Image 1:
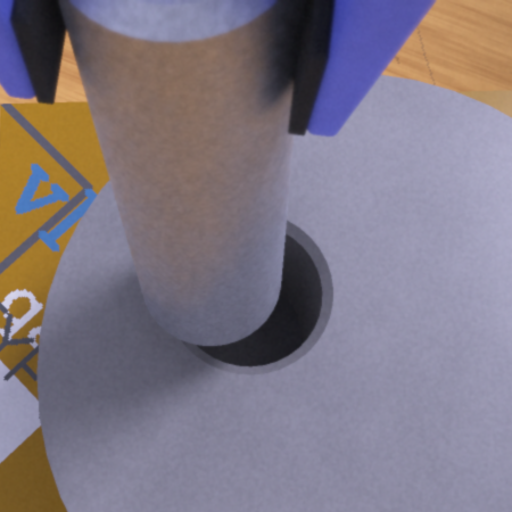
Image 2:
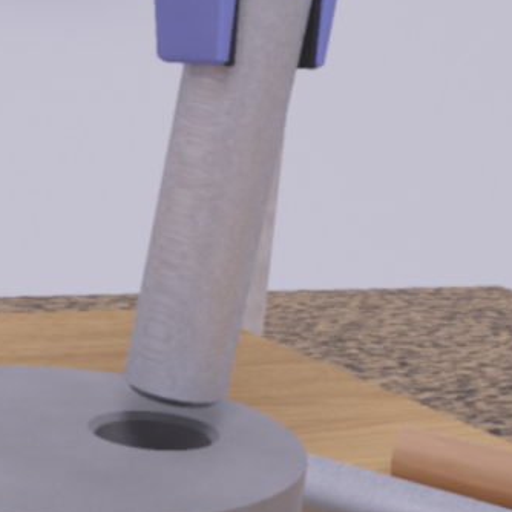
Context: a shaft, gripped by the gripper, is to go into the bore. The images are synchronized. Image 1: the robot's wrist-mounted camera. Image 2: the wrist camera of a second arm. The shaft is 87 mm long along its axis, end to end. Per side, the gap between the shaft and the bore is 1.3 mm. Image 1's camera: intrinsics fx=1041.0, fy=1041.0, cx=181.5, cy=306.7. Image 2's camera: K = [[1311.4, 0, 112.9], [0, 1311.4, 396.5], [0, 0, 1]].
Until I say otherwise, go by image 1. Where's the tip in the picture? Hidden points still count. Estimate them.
(211, 283)
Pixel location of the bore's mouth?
(248, 291)
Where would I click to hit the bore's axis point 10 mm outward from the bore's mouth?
(252, 275)
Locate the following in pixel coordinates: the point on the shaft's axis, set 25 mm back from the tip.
(205, 220)
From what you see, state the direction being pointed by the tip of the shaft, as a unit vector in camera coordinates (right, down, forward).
[0.06, 0.32, 0.95]
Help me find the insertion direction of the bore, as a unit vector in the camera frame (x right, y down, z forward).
[0.01, 0.23, 0.97]
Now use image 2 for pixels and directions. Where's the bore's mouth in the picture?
(153, 429)
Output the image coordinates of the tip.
(173, 393)
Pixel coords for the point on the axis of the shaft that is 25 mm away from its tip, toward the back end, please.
(196, 279)
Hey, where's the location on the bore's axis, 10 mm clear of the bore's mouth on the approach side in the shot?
(157, 383)
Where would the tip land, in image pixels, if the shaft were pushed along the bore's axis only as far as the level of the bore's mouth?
(170, 424)
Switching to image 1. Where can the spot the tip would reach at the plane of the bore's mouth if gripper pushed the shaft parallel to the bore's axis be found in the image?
(210, 293)
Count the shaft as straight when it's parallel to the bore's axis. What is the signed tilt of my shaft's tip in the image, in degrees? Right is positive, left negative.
3°
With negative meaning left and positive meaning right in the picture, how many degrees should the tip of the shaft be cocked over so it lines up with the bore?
-3°
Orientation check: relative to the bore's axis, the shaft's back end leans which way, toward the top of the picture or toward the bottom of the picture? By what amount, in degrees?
5° up
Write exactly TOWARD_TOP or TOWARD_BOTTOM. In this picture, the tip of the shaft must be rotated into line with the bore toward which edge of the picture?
TOWARD_TOP
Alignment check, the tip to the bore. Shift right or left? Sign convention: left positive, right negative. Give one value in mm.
-6.3
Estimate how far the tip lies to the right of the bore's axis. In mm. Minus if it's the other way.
-6.3
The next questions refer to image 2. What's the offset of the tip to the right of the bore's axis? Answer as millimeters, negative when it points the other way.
3.4
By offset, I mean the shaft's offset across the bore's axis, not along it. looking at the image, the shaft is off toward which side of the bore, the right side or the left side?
the right side
